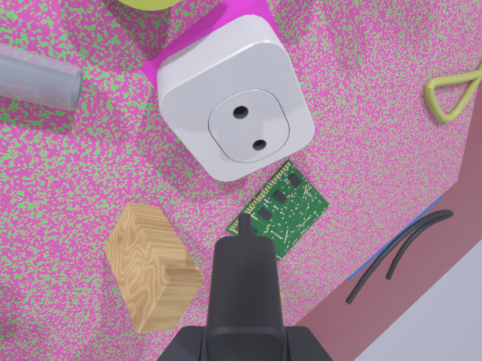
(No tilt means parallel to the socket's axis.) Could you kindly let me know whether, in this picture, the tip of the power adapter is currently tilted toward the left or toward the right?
The tip is tilted toward the right.
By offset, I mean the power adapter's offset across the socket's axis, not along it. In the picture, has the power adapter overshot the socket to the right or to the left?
It has overshot to the left.
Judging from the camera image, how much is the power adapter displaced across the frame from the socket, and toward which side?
13.5 mm toward the left
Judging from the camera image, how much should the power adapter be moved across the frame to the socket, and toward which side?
13.5 mm toward the right
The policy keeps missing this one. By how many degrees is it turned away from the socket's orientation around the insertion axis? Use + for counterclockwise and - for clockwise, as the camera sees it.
-25.5°
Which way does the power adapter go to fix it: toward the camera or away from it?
Toward the camera, 11.7 mm.
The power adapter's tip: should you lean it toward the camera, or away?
toward
